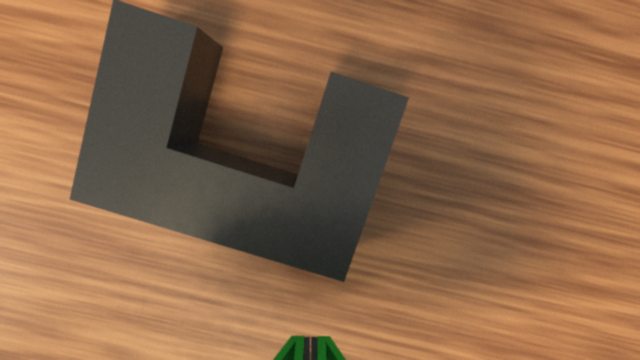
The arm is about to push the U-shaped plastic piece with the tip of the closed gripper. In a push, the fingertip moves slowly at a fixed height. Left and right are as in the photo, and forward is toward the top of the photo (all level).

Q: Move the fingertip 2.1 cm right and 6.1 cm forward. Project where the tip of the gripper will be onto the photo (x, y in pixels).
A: (375, 166)

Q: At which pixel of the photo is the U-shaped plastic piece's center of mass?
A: (241, 158)

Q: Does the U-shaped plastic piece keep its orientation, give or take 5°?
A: No.
